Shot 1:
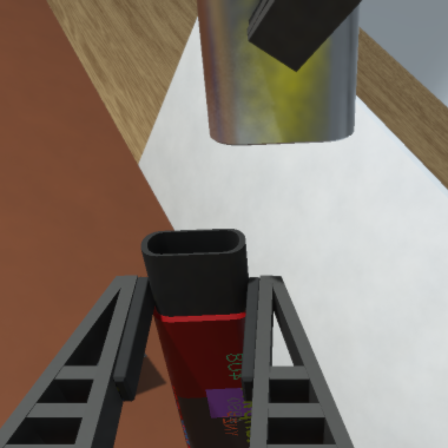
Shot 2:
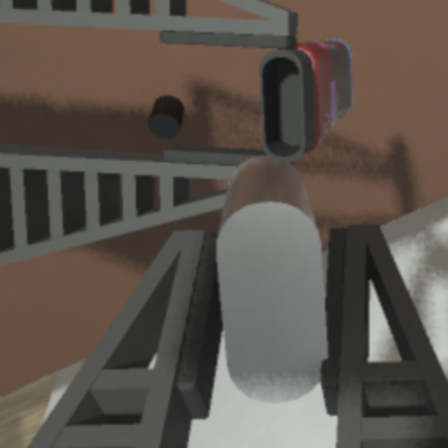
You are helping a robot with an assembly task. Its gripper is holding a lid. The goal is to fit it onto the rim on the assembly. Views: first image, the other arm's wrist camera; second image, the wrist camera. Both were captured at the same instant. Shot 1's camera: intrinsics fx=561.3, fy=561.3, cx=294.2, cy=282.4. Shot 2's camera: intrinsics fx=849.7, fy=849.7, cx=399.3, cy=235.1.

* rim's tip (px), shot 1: (193, 241)
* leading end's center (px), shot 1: (282, 132)
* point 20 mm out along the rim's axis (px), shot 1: (175, 134)
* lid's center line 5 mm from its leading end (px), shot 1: (281, 98)
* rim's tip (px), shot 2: (282, 107)
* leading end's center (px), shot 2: (269, 232)
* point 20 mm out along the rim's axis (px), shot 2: (259, 120)
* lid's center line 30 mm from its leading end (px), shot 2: (273, 296)
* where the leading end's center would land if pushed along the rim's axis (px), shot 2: (289, 204)
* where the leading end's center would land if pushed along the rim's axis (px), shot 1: (284, 236)

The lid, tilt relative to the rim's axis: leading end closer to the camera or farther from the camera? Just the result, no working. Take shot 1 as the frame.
closer

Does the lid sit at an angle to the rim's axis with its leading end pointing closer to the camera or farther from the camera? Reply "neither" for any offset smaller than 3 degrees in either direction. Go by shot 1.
closer

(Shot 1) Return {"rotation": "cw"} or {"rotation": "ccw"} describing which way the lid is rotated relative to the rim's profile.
{"rotation": "ccw"}

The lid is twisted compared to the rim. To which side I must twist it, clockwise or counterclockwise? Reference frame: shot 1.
Clockwise

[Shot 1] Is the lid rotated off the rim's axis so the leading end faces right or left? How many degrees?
left, 1 degree

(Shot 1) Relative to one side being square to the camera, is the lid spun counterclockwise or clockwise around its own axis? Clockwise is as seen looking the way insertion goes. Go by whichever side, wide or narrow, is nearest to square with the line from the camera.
counterclockwise
